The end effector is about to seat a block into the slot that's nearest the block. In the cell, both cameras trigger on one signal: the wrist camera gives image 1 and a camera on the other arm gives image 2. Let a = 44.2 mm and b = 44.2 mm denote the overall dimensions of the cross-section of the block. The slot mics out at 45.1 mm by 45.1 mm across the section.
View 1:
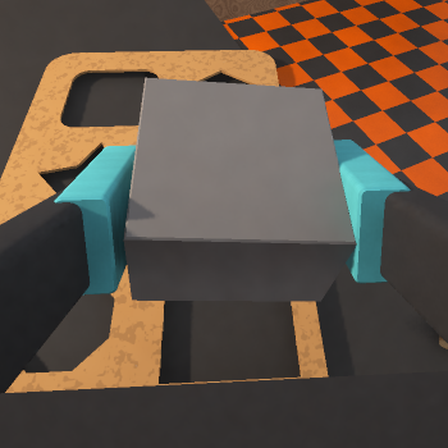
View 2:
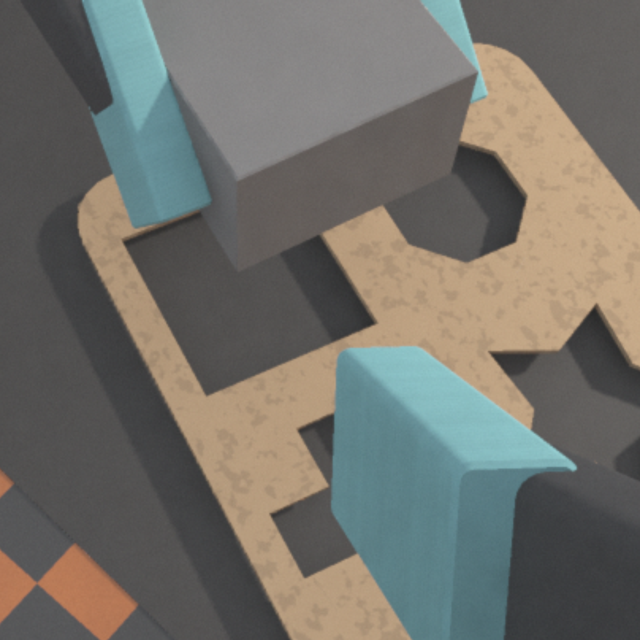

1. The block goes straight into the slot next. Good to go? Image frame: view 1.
No. Swing the block's top 6° left and 4° farther from the camera, pivoting on its lower end. Then slide it straight in.
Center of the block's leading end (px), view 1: (226, 220)
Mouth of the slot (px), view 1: (228, 312)
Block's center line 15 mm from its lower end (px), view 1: (232, 187)
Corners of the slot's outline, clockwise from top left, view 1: (167, 258), (285, 253), (301, 377), (158, 384)
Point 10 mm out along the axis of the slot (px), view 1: (228, 298)
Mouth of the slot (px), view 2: (247, 280)
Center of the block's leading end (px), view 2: (286, 138)
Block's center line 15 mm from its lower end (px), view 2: (289, 86)
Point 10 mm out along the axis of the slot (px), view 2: (253, 258)
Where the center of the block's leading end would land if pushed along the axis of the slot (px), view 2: (247, 280)
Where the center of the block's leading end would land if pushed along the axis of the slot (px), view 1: (228, 312)

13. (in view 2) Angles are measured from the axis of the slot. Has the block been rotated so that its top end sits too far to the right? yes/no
no
